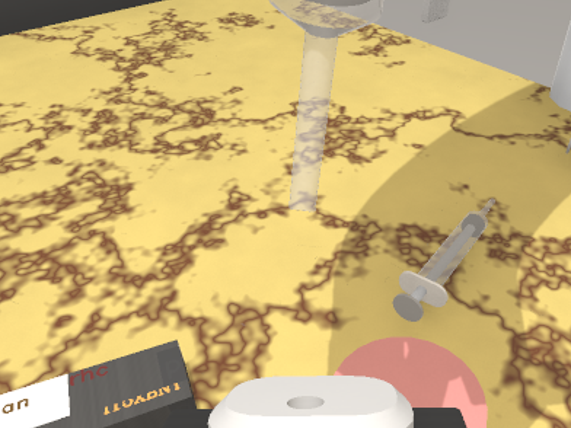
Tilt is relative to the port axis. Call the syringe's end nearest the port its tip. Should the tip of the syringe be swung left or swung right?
It should be swung right.

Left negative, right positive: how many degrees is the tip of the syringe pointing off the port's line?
-7°

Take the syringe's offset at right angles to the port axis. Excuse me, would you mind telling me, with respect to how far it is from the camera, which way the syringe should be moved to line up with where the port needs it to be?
Nearer the camera
